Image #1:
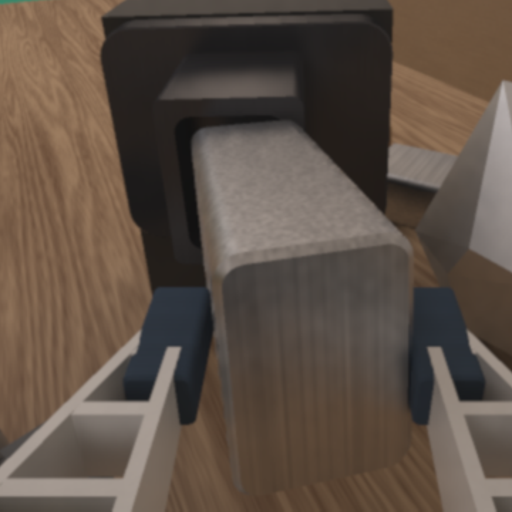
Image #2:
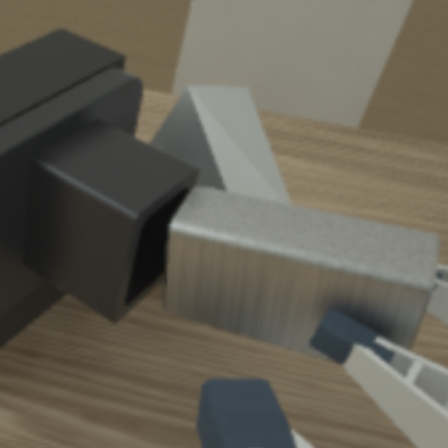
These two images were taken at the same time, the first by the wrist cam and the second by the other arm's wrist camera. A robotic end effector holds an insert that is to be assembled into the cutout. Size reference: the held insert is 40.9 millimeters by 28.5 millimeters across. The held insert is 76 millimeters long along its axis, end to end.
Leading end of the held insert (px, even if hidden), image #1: [251, 197]
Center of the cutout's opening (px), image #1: [234, 186]
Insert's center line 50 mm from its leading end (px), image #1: [287, 288]
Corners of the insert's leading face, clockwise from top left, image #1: [194, 132], [296, 122], [302, 256], [209, 269]
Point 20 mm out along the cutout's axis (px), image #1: [225, 225]
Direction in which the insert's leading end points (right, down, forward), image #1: [-0.22, -0.29, 0.93]
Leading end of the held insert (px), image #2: [177, 249]
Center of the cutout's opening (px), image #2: [155, 248]
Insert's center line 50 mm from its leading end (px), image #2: [329, 287]
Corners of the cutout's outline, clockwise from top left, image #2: [142, 221], [190, 183], [167, 270], [122, 310]
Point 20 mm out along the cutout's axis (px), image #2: [205, 276]
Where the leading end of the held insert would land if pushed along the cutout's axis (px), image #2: [163, 242]
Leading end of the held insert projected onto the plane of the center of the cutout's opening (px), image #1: [253, 187]
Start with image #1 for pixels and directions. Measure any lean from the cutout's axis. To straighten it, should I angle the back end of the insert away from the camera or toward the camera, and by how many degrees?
Away from the camera, 12 degrees
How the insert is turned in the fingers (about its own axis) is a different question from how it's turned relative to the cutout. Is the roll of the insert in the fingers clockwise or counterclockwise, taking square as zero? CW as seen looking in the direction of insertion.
Counterclockwise
